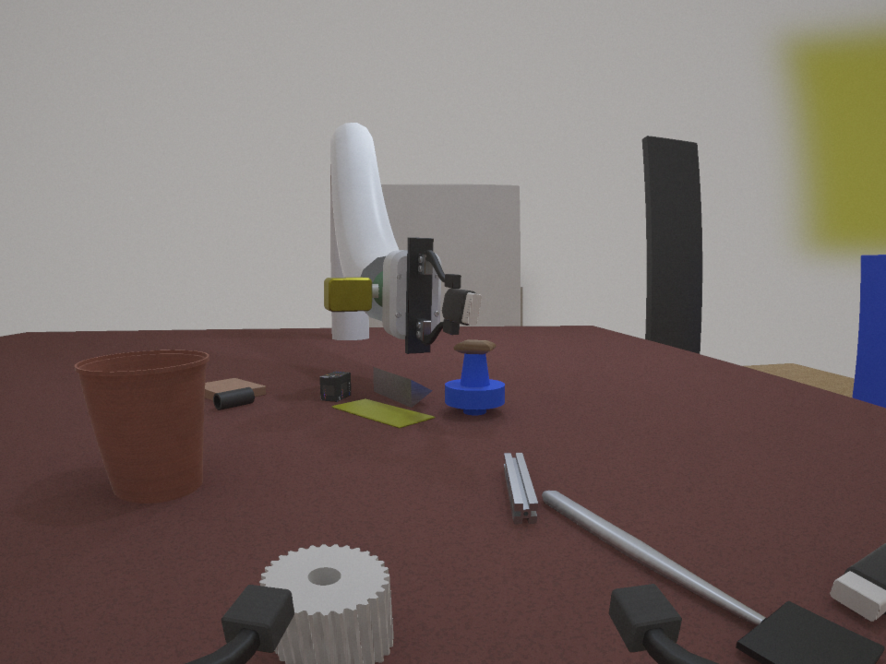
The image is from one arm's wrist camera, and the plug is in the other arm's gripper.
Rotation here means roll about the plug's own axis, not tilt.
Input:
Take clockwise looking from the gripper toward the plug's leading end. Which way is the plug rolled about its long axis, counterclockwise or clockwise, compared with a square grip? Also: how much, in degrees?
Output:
Counterclockwise, 10.1°
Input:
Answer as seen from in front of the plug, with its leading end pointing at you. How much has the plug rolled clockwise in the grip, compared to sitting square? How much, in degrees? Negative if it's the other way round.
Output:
+10.1
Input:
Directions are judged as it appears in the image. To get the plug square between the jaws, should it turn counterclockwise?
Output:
Yes
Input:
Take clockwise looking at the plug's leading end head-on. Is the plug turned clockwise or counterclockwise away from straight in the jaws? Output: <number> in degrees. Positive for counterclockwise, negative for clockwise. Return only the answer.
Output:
-10.1
